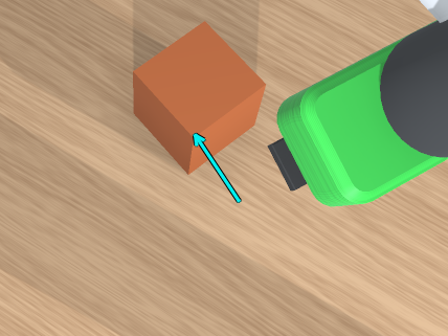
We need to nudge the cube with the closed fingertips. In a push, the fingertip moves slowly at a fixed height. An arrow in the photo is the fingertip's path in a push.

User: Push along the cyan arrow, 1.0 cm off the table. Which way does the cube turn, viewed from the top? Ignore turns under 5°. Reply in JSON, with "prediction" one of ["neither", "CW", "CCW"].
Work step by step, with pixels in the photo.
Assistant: The push goes from [238, 200] to [195, 135].
In the photo, it goes mostly up.
The center of mass is at [196, 99]. Projected to the push's height, it's at [194, 113].
The push's line passes left of the center of mass.
Pushing up, left of the center of mass, turns it clockwise.
Answer: {"prediction": "CW"}
